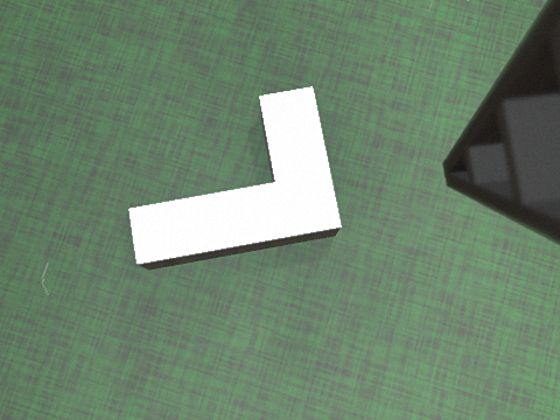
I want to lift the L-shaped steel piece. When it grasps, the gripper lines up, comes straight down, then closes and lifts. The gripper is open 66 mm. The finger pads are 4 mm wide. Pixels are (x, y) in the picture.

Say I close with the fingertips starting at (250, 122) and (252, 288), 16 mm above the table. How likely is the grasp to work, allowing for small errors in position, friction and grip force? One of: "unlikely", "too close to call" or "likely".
likely
